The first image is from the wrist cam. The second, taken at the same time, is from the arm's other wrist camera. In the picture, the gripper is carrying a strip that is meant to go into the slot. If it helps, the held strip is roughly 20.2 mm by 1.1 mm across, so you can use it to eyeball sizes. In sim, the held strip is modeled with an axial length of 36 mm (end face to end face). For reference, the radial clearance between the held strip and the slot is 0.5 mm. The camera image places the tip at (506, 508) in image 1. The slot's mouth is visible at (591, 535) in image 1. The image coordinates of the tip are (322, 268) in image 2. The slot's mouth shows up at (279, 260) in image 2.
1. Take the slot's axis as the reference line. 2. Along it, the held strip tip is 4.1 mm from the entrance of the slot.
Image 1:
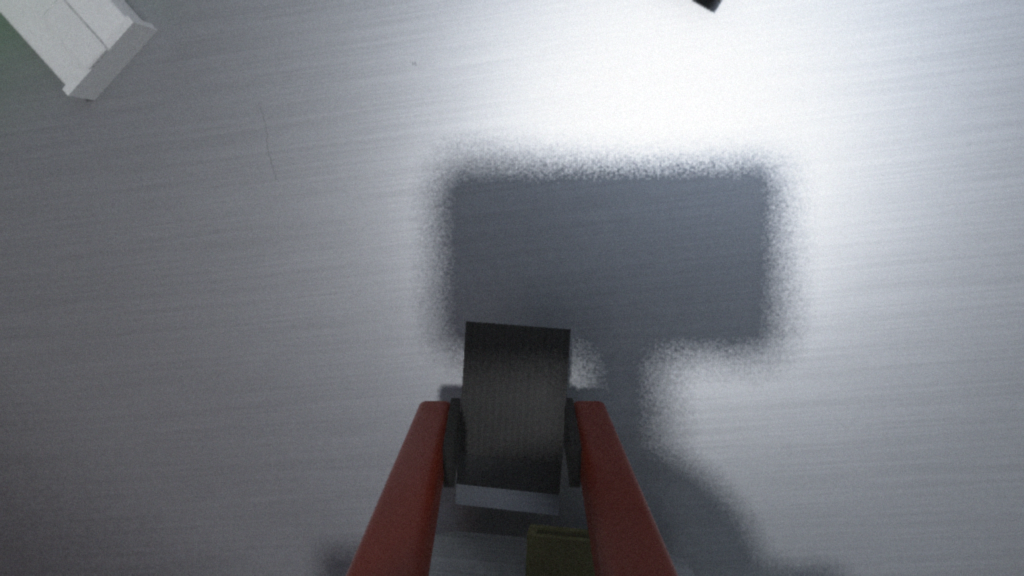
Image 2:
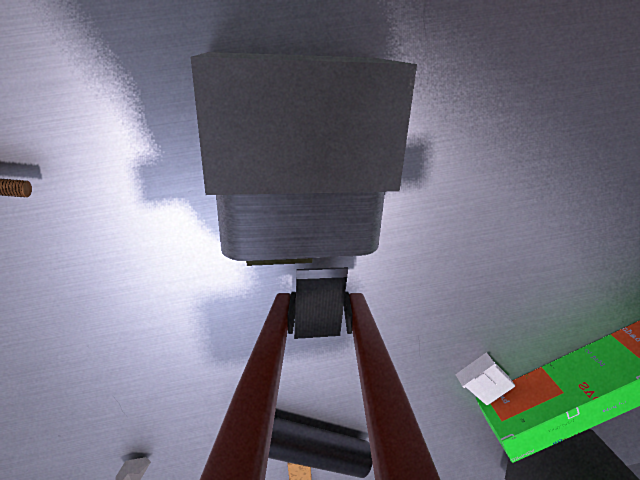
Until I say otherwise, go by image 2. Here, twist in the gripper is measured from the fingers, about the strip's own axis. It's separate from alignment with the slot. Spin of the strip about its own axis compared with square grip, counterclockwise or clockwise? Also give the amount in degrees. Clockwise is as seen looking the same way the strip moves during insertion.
Clockwise, 9°
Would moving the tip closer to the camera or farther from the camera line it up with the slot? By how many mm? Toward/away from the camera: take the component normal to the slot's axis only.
Closer, 1.2 mm
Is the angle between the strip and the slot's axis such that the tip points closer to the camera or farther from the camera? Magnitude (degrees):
Closer, 3°
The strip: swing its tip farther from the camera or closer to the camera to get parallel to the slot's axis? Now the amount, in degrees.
Farther, 3°
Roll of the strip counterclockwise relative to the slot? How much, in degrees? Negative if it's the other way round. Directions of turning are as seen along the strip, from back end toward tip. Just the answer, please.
0
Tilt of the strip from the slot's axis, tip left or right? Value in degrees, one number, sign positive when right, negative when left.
1
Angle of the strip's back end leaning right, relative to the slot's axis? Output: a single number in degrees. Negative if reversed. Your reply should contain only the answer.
-1
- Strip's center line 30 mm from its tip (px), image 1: (516, 355)
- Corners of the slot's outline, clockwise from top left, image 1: (537, 528), (647, 538), (647, 543), (536, 532)
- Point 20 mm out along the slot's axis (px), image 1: (596, 434)
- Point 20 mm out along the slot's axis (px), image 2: (280, 303)
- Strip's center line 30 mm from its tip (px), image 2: (318, 326)
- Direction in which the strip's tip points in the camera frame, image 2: [0.06, -0.86, -0.50]
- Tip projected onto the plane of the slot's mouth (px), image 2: (323, 259)
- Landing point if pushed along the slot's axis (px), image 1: (506, 528)
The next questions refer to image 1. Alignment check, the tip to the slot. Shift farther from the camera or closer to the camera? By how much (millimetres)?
Closer, 0.7 mm
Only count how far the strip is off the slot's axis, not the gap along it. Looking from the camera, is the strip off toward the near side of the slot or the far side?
Far side
